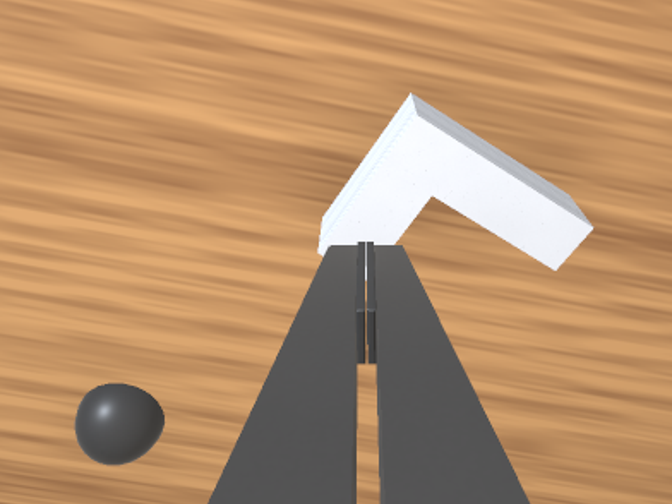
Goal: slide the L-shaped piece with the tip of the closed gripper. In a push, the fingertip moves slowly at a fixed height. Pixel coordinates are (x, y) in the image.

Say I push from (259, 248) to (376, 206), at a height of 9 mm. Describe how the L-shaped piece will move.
It slides along with almost no turn.
